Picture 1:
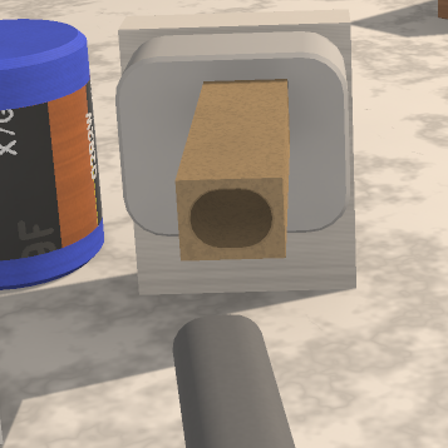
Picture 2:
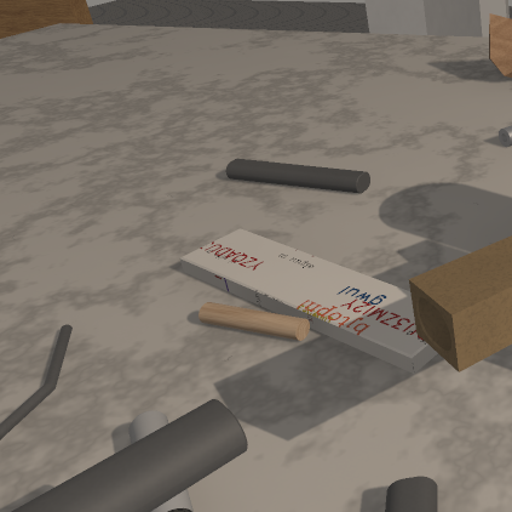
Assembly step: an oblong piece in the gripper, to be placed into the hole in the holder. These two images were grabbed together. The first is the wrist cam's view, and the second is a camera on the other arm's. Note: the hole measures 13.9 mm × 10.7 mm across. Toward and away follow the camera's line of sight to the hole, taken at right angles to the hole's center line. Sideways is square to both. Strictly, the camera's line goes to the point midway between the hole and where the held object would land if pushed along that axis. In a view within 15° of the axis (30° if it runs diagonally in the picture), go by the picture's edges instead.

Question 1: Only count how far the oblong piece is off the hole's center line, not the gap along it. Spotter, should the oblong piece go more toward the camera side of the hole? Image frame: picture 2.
No

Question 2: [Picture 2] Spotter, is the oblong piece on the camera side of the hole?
Yes

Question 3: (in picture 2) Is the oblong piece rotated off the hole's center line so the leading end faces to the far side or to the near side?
Far side

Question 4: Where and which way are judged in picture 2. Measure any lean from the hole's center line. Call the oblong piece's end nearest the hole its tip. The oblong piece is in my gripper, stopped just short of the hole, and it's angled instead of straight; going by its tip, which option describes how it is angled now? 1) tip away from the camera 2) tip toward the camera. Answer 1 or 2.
1

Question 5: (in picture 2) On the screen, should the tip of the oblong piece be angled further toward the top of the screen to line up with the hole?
No

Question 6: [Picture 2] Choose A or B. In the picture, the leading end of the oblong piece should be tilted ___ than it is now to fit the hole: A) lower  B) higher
A
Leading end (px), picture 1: [218, 344]
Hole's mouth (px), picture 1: [231, 219]
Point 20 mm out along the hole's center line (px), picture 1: [223, 272]
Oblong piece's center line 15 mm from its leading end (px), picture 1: [230, 404]
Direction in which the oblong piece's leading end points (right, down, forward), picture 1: [-0.17, -0.26, 0.95]
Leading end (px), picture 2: [230, 424]
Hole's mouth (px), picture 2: [433, 325]
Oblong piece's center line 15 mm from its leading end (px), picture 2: [141, 477]
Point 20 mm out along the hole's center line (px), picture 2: [345, 367]
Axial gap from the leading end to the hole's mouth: 42 mm
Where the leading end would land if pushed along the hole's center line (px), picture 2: [435, 325]
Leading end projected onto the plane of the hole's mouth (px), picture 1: [236, 217]

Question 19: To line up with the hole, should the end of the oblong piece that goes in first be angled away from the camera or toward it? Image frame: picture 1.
toward

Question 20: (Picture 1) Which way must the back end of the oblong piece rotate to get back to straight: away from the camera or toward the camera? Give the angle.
Away from the camera, 2.5°
